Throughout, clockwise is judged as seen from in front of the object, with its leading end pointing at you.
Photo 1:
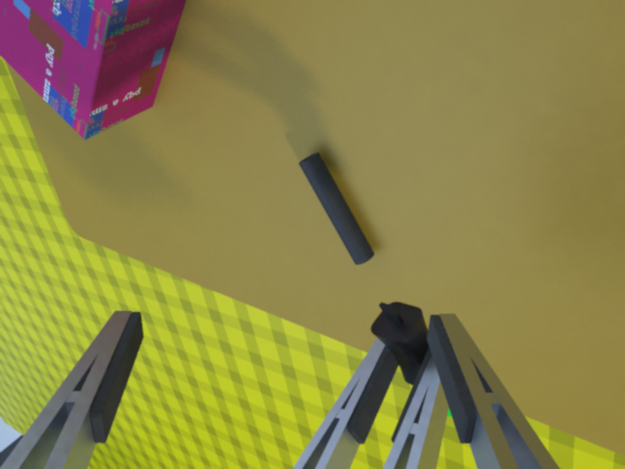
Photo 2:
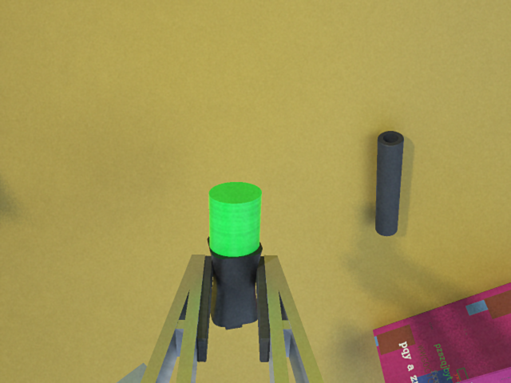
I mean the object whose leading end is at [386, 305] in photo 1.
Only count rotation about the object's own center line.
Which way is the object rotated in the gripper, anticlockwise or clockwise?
Clockwise
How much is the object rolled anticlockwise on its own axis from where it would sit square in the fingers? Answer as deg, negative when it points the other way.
-13
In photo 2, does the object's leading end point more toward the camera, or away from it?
Away
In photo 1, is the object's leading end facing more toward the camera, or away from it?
Toward
